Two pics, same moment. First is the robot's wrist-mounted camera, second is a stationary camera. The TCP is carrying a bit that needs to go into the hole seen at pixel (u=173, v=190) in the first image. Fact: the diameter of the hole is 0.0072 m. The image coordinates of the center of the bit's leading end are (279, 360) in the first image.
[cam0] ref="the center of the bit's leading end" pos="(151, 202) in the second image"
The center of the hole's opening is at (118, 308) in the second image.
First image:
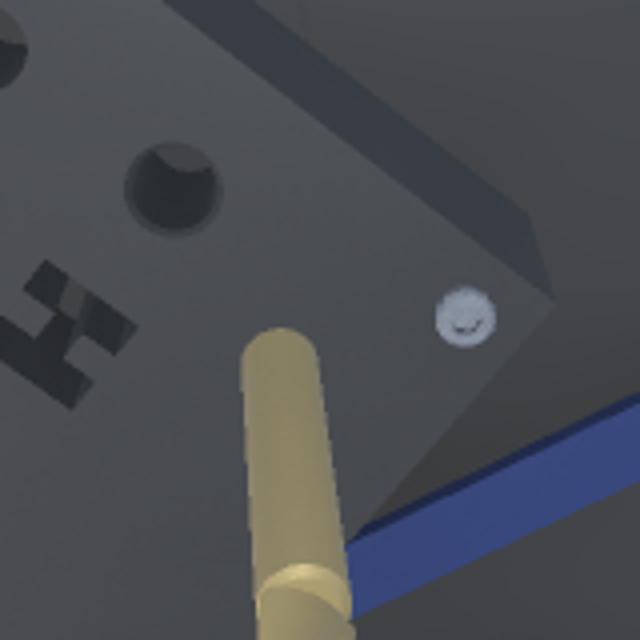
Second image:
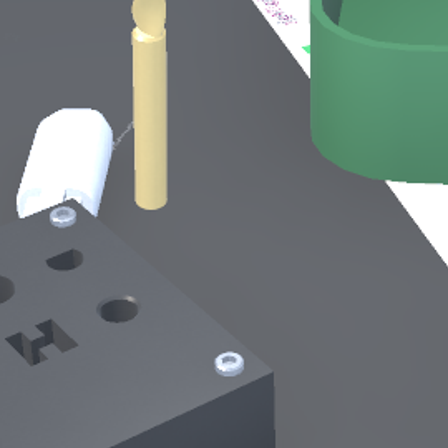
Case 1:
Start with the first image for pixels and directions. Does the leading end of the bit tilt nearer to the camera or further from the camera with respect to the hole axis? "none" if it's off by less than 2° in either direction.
nearer

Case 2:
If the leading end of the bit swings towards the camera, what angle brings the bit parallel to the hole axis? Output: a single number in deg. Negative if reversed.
-2.5

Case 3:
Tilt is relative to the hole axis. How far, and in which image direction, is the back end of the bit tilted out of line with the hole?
4.3° to the right

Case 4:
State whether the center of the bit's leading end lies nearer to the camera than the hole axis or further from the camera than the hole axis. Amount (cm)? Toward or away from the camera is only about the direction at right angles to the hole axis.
further, 0.3 cm

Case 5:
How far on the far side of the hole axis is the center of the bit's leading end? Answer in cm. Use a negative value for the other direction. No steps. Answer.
0.3

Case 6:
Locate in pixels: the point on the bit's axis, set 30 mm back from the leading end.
(300, 573)

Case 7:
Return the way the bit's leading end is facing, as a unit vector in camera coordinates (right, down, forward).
[-0.07, -0.39, 0.92]

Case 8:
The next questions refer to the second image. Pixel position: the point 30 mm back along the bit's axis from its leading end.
(149, 52)

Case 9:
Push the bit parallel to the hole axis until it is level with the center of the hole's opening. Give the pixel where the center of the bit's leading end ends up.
(159, 332)

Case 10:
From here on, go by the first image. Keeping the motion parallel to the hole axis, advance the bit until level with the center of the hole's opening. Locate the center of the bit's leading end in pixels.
(288, 243)
